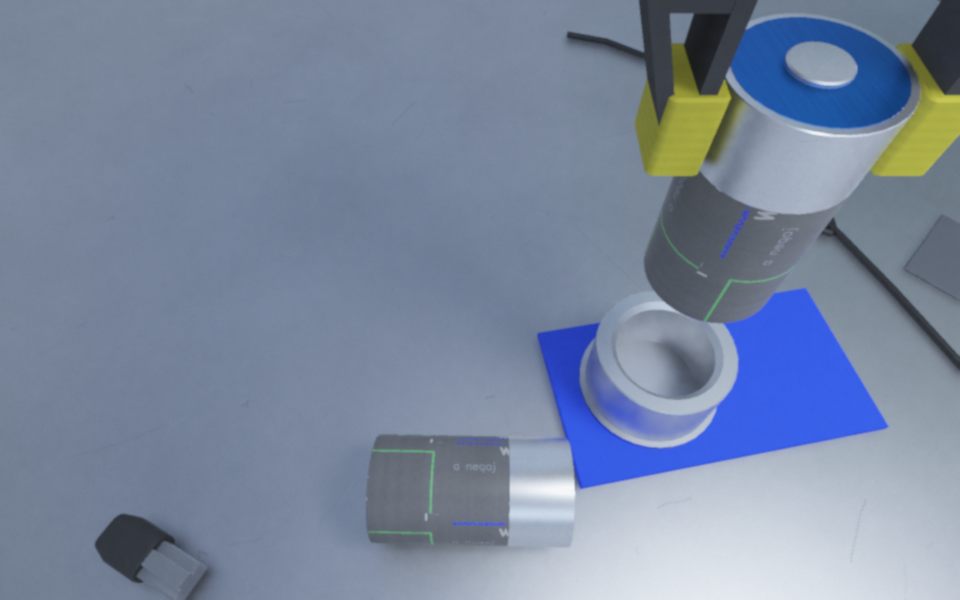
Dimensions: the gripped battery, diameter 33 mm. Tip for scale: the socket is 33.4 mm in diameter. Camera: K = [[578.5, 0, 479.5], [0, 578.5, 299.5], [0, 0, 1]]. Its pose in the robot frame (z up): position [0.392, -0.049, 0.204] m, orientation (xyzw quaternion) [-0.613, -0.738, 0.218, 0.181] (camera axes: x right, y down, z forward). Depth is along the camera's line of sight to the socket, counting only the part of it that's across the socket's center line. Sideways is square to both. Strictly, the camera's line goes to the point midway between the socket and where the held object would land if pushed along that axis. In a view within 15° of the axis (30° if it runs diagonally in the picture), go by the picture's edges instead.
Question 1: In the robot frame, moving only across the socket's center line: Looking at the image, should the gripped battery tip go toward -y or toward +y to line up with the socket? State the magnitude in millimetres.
2.8 mm +y

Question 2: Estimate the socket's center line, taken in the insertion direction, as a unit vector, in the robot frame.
[0.00, 0.00, -1.00]

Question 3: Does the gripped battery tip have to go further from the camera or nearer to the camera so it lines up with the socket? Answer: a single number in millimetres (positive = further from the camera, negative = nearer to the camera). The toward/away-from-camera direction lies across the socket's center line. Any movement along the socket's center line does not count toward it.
+4.5

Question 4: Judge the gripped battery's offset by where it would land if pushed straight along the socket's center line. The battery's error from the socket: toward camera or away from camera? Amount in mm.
Toward camera, 4.5 mm.

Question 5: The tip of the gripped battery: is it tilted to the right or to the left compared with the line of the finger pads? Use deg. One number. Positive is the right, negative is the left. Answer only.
+1

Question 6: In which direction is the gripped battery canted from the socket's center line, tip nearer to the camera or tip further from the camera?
Further

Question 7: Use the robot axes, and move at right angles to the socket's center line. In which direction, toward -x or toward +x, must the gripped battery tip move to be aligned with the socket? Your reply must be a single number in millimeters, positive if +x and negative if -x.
-3.6

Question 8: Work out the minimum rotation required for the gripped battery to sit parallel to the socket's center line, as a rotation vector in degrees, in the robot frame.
[-1, -1, 0]

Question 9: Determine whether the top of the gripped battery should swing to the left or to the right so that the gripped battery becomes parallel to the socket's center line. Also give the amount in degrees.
0°

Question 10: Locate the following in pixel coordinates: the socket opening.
[666, 348]

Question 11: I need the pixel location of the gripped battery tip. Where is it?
[707, 269]

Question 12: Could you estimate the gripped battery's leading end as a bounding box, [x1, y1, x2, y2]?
[643, 220, 772, 324]

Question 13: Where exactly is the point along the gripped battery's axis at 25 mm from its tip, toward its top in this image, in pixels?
[742, 206]

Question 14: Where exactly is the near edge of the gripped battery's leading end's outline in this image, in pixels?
[681, 314]

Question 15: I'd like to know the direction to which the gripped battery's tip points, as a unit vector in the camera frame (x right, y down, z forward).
[0.02, 0.52, 0.85]

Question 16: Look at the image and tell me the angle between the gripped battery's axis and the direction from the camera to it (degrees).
39

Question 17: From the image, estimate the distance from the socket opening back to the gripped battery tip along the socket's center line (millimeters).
49.5

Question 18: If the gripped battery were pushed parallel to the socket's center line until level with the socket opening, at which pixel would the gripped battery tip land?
[658, 356]

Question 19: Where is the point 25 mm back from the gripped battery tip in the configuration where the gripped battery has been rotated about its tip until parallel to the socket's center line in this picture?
[743, 204]

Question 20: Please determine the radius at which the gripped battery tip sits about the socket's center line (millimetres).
4.6
